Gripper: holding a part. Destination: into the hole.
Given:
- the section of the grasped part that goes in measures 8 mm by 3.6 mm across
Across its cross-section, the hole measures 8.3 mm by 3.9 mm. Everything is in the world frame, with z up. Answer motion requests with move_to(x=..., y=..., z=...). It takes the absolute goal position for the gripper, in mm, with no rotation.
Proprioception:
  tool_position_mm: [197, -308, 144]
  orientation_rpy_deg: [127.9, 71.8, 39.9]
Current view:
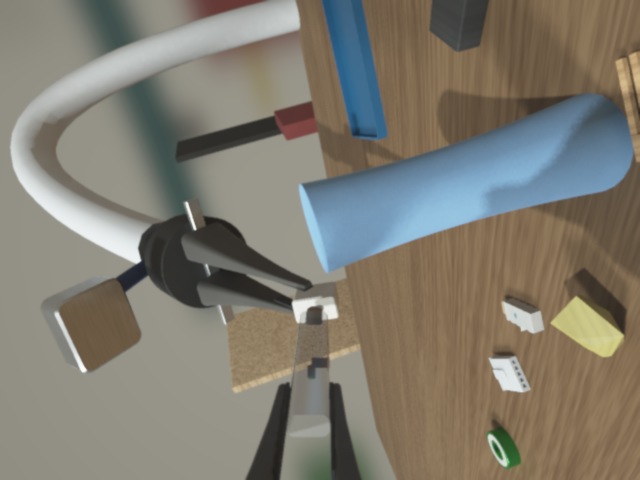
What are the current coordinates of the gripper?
[197, -308, 144]
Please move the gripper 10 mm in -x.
move_to(x=187, y=-308, z=144)
